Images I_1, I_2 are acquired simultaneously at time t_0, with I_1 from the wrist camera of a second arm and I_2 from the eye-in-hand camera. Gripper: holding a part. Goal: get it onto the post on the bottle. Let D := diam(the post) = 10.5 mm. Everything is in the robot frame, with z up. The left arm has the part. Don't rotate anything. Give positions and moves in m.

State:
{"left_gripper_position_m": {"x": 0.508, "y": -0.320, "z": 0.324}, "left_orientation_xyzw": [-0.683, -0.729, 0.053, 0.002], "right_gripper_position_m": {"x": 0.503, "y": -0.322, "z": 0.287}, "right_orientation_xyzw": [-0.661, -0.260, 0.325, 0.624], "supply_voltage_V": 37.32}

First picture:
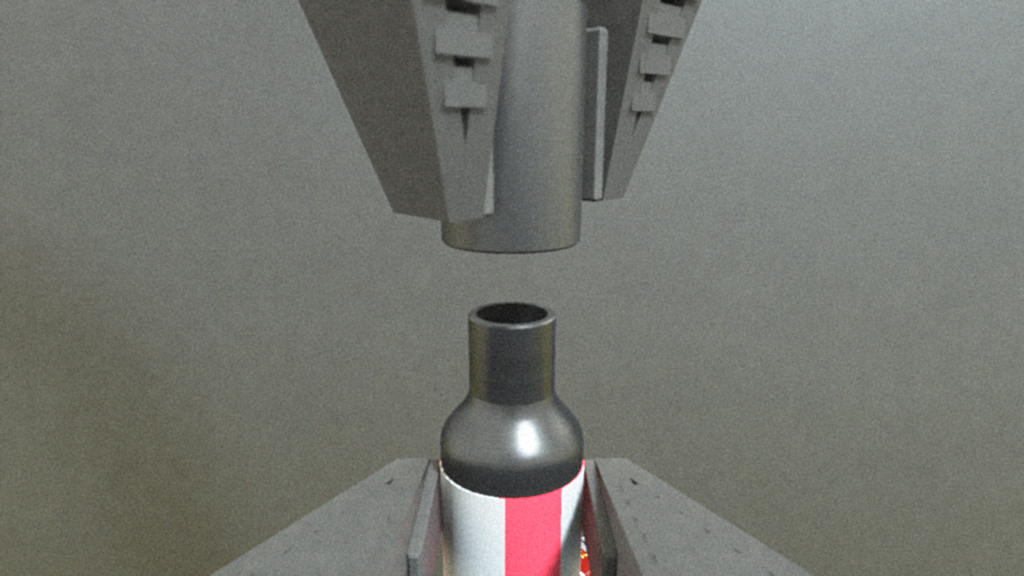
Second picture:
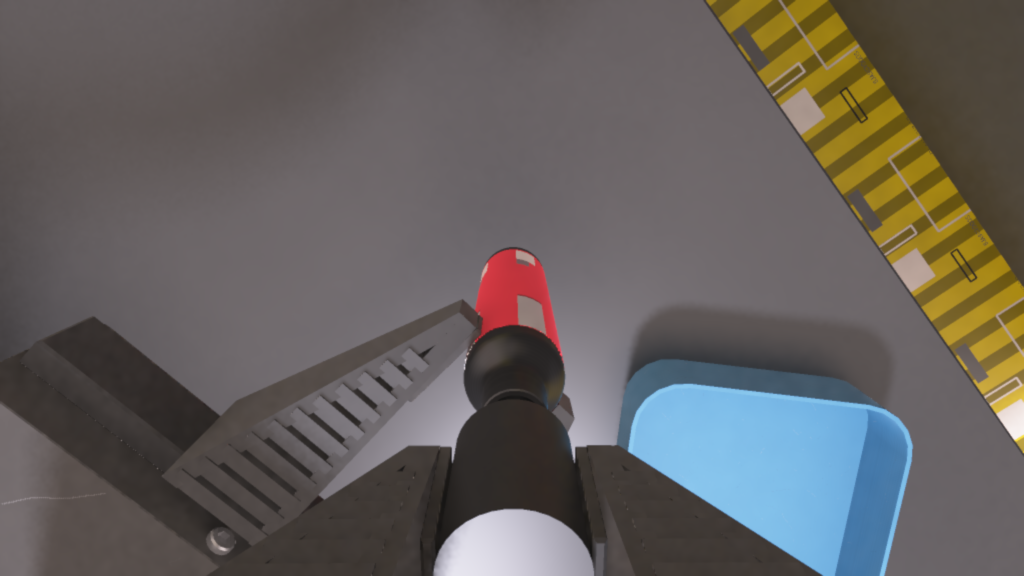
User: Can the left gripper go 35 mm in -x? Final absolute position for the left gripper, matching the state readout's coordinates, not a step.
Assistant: {"x": 0.473, "y": -0.320, "z": 0.324}
